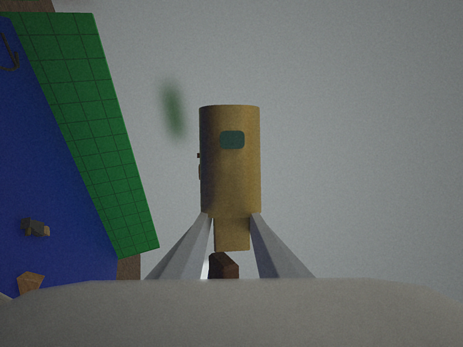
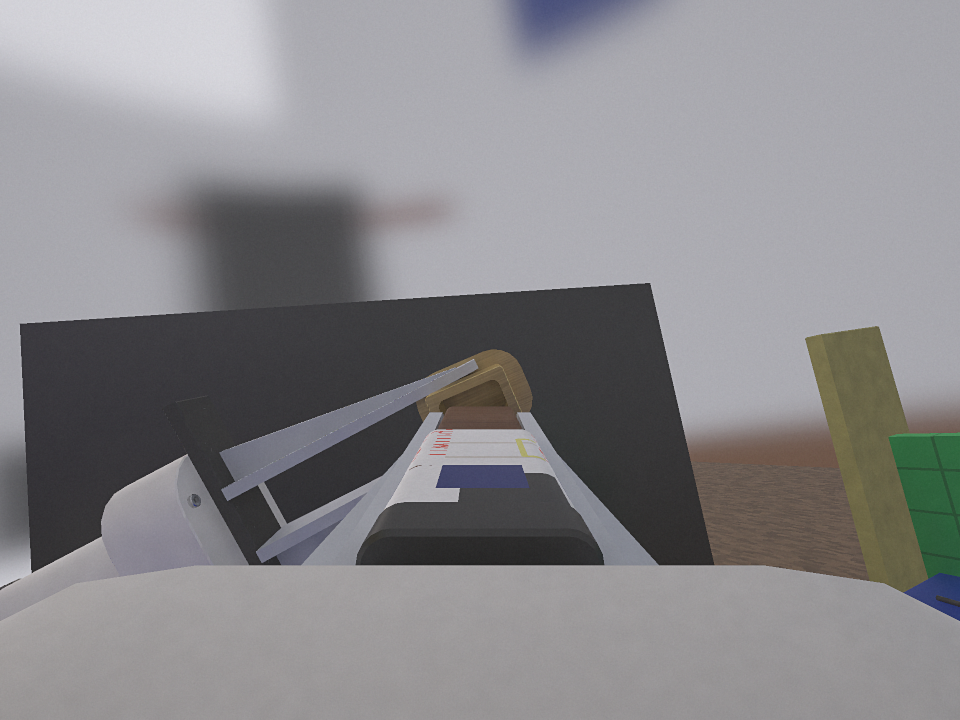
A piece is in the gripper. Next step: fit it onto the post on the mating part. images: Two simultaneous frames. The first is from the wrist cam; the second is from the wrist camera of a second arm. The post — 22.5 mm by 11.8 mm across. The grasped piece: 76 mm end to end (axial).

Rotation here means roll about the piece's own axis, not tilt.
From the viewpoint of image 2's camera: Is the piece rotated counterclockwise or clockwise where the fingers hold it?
clockwise
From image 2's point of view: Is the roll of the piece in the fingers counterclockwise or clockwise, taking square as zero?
clockwise
